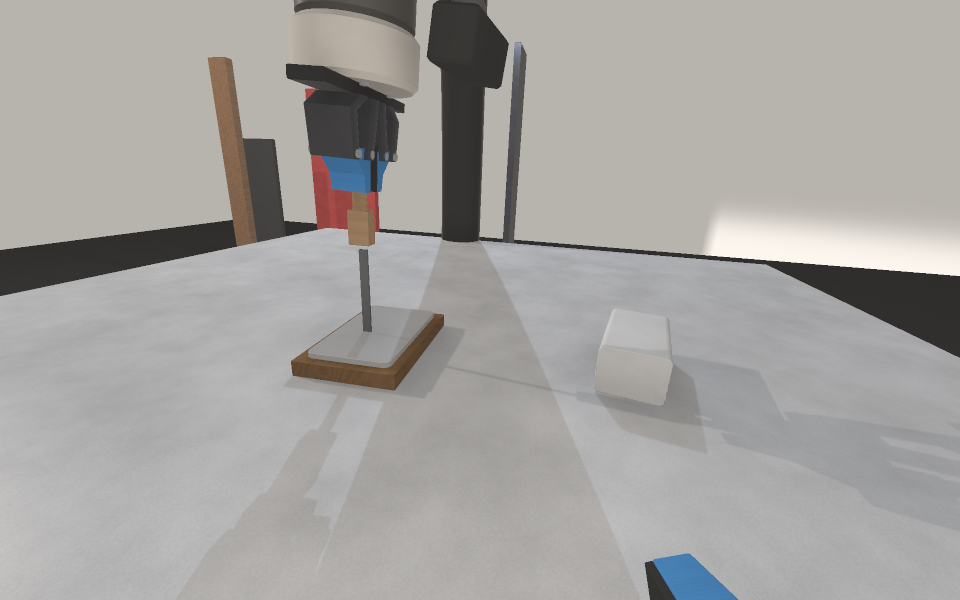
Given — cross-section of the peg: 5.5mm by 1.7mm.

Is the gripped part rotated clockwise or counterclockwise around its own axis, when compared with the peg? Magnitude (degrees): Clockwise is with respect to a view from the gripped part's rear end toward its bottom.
1° counterclockwise
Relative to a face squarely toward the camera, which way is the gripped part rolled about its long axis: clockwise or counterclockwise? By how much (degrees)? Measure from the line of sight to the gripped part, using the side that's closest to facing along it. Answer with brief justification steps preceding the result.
Across its bottom, its midline runs from (352, 243) to (372, 245)
Square to the camera, that would run from (350, 244) to (373, 244)
So it's rolled about 27° clockwise
Answer: 27° clockwise
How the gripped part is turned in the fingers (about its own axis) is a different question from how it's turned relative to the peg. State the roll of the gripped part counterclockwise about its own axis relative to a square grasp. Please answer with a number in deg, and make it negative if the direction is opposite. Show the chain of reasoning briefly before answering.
Across its bottom, its midline runs from (352, 243) to (372, 245)
Square in the fingers, that would run from (352, 243) to (372, 245)
So it's rolled about 0°
Answer: 0
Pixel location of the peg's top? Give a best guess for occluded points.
(363, 249)
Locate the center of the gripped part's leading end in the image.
(362, 244)
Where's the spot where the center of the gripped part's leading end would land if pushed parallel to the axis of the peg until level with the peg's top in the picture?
(362, 249)
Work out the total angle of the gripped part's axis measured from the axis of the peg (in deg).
1
